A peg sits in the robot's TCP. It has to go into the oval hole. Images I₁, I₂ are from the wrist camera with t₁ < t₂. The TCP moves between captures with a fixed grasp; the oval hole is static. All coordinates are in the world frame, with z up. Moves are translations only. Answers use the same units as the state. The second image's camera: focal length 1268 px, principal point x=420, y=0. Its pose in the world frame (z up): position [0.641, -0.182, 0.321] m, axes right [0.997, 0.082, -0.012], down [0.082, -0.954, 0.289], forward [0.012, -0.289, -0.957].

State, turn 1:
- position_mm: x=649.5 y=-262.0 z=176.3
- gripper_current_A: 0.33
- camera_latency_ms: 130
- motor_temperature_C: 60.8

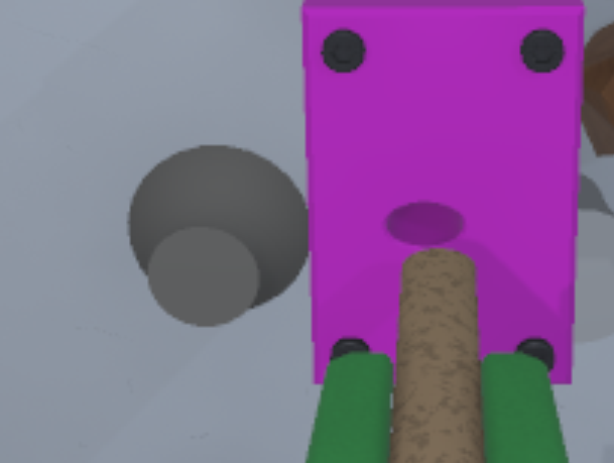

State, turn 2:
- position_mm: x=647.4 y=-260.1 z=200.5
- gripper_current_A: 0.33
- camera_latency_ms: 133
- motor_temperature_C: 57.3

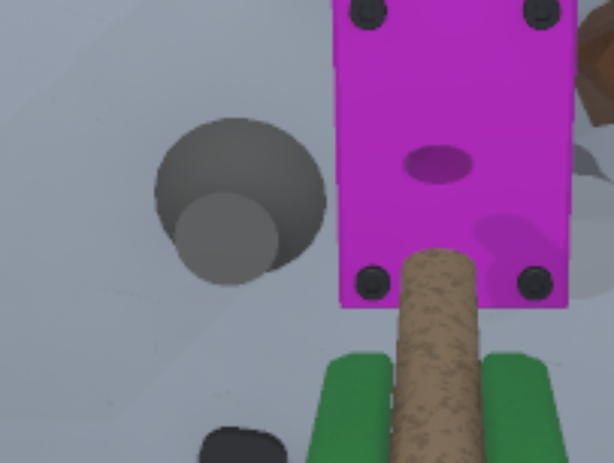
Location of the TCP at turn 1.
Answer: x=649.5 y=-262.0 z=176.3
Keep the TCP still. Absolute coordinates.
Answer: x=647.4 y=-260.1 z=200.5
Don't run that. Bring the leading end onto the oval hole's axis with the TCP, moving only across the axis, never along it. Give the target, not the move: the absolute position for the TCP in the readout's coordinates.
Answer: x=647.4 y=-260.1 z=200.5
